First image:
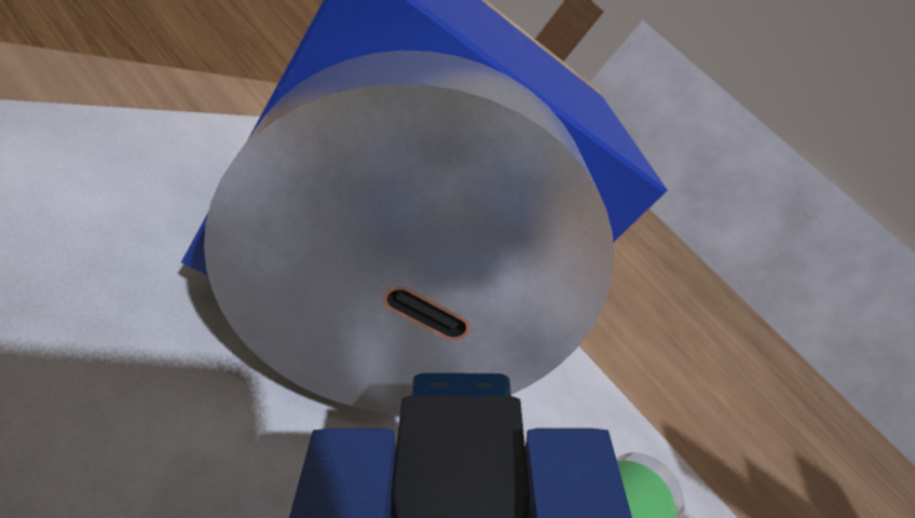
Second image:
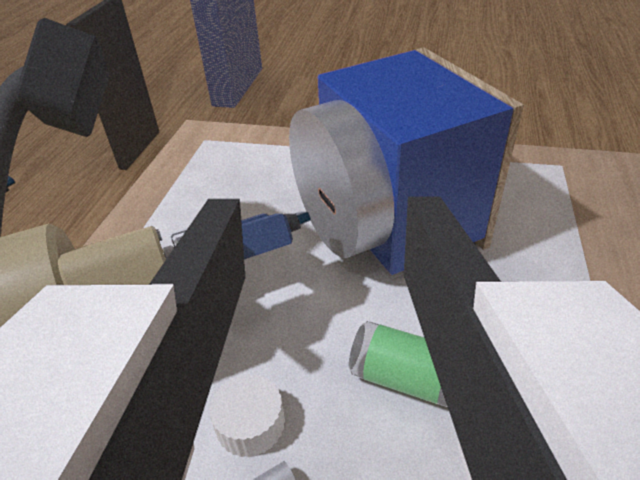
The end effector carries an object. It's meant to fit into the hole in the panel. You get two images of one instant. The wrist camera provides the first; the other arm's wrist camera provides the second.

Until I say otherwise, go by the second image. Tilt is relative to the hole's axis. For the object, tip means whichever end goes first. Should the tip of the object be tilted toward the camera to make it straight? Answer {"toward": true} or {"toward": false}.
{"toward": false}
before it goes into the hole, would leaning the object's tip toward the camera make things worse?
yes
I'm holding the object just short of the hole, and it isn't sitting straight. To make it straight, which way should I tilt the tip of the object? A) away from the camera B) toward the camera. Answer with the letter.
A
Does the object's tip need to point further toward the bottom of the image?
Yes
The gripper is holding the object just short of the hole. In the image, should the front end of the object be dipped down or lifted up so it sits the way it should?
down
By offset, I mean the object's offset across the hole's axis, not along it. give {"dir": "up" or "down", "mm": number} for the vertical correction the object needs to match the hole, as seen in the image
{"dir": "up", "mm": 3.9}
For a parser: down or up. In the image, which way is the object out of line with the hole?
down
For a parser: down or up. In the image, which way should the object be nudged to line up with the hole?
up
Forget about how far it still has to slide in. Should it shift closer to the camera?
No
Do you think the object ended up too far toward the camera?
Yes
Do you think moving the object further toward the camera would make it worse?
Yes
